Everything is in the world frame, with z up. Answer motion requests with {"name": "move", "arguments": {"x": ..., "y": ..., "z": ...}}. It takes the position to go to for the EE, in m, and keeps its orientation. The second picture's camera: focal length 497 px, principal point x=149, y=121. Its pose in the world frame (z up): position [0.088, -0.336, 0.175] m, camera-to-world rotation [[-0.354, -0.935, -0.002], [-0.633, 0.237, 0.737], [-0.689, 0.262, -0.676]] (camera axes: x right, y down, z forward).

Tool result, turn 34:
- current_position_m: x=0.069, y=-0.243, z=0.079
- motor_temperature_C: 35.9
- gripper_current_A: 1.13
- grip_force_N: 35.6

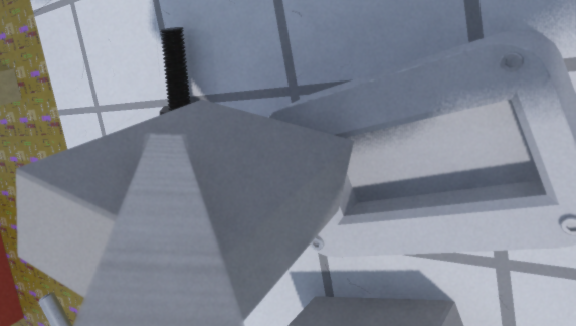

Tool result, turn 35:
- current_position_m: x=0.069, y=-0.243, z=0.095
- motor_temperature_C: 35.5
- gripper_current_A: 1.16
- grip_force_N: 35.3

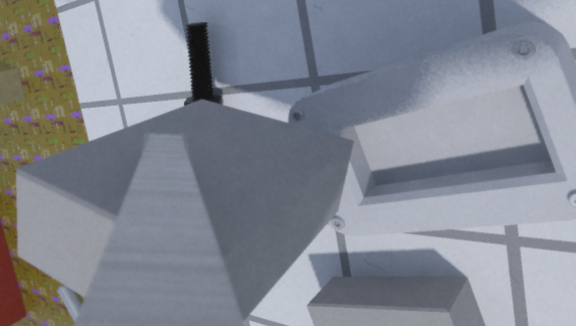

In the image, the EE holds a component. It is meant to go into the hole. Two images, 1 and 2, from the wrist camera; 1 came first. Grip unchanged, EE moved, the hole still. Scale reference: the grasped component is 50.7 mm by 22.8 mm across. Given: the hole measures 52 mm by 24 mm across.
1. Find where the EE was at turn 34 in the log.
x=0.069, y=-0.243, z=0.079

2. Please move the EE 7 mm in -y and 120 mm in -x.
{"name": "move", "arguments": {"x": -0.051, "y": -0.250, "z": 0.095}}
